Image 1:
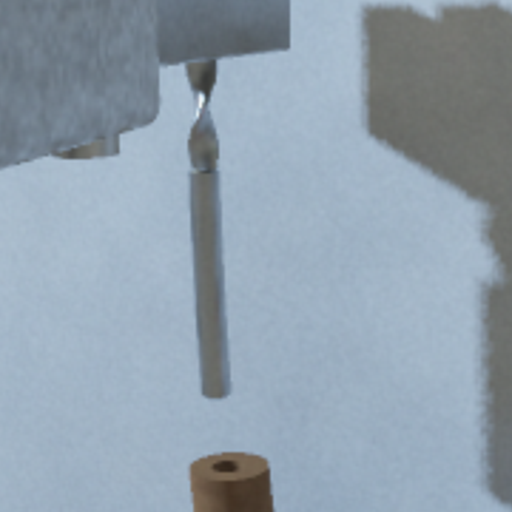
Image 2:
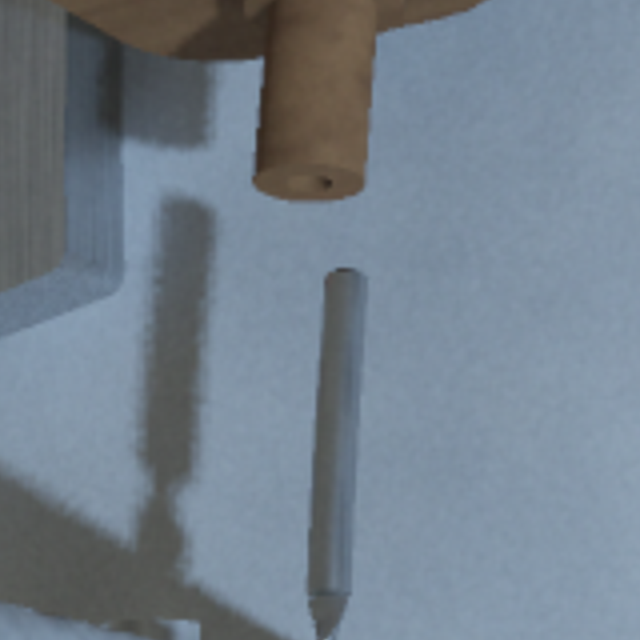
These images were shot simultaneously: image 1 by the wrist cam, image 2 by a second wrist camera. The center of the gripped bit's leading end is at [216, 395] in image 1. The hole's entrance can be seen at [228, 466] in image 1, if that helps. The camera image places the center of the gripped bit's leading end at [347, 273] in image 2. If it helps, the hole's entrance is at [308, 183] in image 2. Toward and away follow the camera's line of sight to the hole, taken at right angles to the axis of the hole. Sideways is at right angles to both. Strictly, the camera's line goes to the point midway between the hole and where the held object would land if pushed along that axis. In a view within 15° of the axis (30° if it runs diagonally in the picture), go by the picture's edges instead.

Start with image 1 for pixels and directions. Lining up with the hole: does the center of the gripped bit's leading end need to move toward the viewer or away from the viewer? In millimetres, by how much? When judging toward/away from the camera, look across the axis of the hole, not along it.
Toward, 3 mm

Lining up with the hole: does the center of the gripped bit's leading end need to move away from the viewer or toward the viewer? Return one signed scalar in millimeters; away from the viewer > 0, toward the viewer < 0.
-3

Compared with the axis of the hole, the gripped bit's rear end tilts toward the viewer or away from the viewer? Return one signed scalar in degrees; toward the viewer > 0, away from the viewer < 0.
1

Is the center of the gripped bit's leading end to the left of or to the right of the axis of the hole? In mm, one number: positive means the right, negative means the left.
-1
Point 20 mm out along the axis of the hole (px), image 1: [211, 282]
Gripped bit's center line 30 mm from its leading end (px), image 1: [202, 114]
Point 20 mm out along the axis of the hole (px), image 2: [294, 441]
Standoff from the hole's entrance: 7 mm
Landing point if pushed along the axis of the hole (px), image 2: [352, 188]
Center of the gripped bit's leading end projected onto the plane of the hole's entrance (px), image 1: [222, 455]

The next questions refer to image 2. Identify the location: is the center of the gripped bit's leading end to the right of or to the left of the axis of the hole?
Right
